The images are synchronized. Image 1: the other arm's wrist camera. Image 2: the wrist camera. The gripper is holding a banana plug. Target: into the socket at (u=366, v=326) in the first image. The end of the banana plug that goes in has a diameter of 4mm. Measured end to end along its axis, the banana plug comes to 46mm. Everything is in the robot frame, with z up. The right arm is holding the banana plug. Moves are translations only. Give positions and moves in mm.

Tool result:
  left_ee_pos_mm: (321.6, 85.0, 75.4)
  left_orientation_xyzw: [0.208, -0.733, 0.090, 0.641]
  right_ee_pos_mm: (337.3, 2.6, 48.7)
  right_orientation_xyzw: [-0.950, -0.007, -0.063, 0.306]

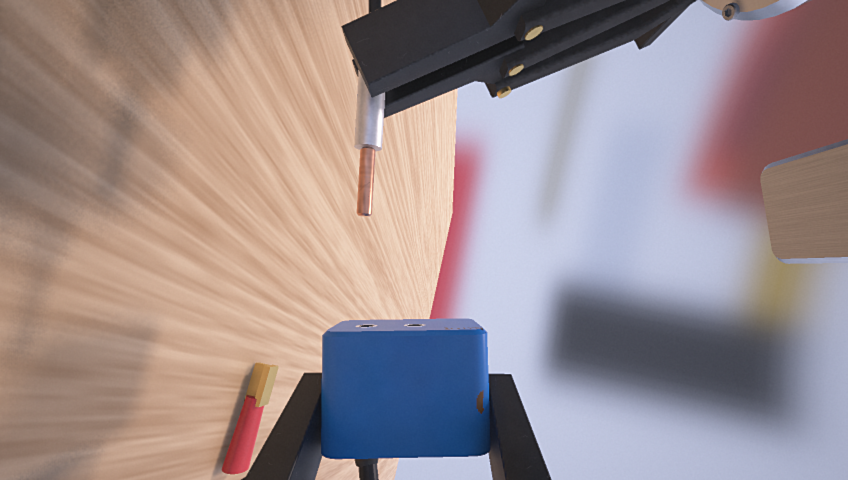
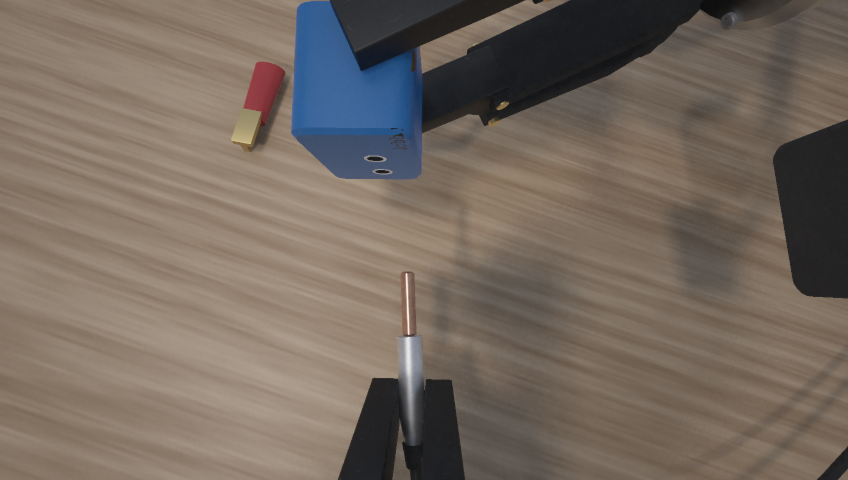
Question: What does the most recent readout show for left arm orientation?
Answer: [0.208, -0.733, 0.090, 0.641]
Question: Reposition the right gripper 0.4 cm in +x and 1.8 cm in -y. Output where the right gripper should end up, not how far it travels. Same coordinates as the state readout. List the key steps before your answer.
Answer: Now at (337.3, 2.6, 48.7)
Move by (4.0, -18.0, 0.0)
x: 337.3 + 4.0 = 341.3
y: 2.6 - 18.0 = -15.4
z: 48.7 + 0.0 = 48.7
Final answer: (341.3, -15.4, 48.7)
